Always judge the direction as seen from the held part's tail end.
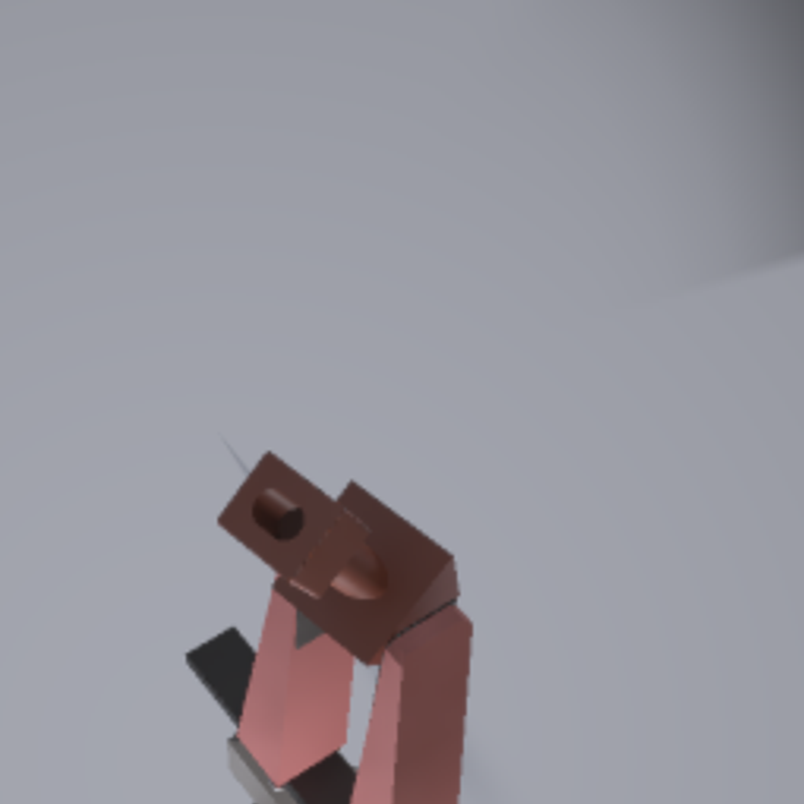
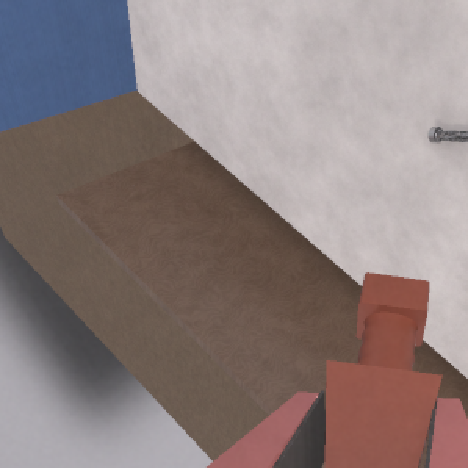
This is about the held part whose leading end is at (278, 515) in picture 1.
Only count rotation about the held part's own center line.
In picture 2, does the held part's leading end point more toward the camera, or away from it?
away
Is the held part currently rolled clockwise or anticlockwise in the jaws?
clockwise
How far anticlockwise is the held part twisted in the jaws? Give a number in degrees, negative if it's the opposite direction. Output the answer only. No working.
-8
